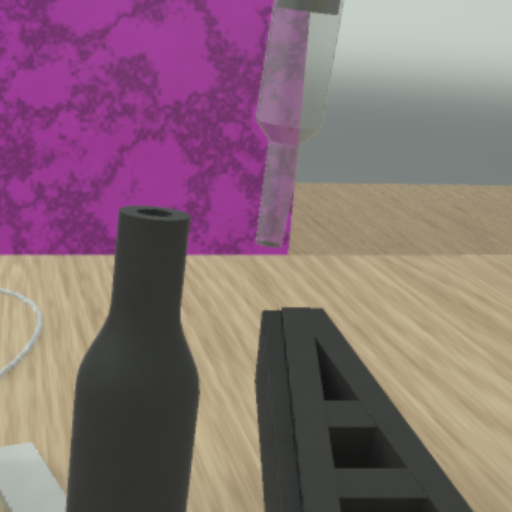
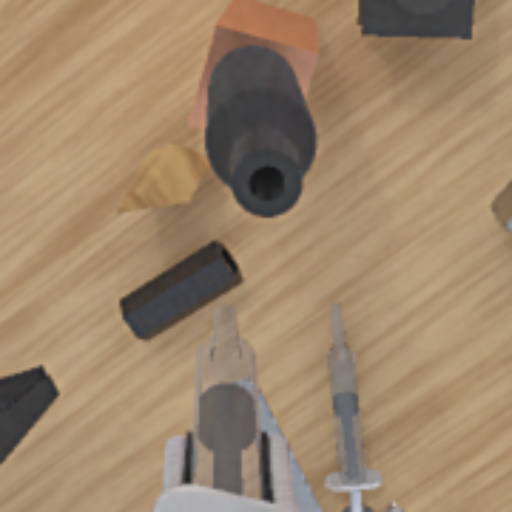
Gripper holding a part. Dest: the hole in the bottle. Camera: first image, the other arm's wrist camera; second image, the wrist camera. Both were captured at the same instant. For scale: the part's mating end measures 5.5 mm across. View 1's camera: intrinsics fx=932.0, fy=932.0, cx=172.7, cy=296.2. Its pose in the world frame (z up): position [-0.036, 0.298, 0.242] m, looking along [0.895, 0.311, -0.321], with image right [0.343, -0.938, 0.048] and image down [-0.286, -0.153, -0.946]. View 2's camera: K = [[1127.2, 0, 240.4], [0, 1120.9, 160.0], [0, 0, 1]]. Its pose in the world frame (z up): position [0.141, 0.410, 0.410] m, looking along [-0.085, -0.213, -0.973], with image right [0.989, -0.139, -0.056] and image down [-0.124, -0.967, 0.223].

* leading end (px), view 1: [268, 243]
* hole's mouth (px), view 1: [154, 212]
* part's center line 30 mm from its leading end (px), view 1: [298, 65]
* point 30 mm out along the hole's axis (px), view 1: [170, 51]
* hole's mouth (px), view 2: [267, 183]
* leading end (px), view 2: [225, 314]
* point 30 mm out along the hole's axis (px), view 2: [274, 230]
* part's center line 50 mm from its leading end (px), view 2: [227, 445]
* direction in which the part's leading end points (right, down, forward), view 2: [-0.02, -0.28, 0.96]
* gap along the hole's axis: 0.2 mm
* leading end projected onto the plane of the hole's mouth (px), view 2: [225, 314]
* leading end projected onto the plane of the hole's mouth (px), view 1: [268, 245]

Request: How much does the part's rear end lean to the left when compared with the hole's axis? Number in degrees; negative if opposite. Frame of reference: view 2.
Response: 0.0

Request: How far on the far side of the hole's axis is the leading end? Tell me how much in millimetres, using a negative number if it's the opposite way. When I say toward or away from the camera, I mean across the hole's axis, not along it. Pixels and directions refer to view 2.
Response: 26.3

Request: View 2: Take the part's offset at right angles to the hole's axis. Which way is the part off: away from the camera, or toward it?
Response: away

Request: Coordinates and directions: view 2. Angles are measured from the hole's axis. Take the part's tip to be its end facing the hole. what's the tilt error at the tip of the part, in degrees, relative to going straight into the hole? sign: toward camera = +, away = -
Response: +2.0°

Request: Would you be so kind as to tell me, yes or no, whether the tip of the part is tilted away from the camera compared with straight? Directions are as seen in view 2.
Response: No

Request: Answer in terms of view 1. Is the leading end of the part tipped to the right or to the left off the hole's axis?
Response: left
